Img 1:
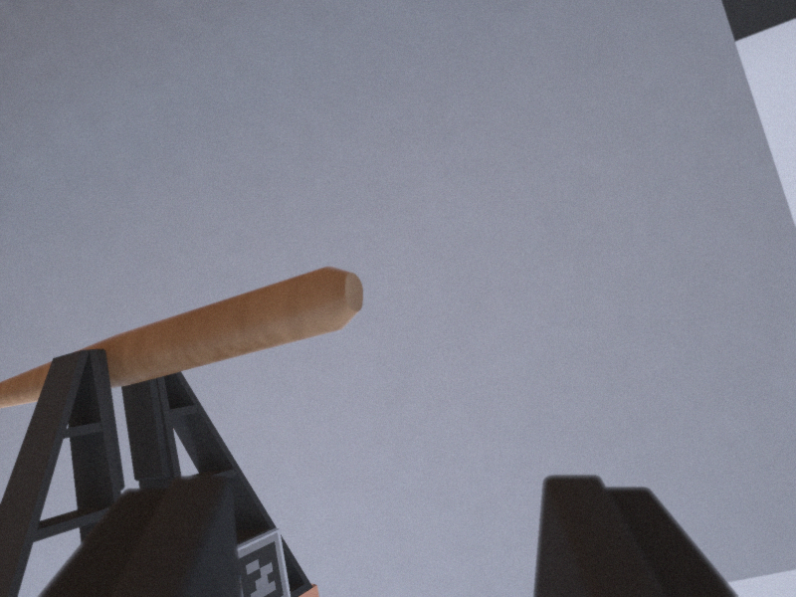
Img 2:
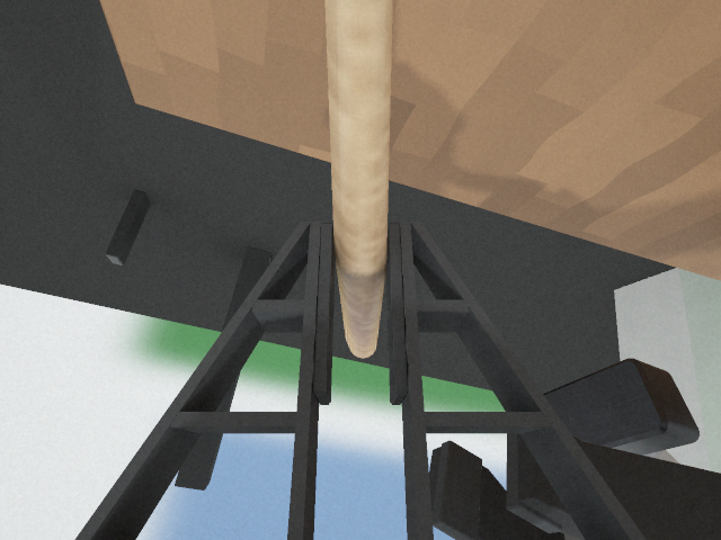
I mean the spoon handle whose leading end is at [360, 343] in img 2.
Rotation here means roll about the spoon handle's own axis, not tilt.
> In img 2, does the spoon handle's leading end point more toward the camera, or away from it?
away

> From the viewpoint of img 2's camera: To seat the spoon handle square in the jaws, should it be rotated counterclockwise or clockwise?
clockwise

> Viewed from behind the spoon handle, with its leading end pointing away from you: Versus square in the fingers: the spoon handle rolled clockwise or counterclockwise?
counterclockwise

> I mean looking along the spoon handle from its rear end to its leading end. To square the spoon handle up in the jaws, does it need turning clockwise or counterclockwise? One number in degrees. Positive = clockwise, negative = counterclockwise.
24
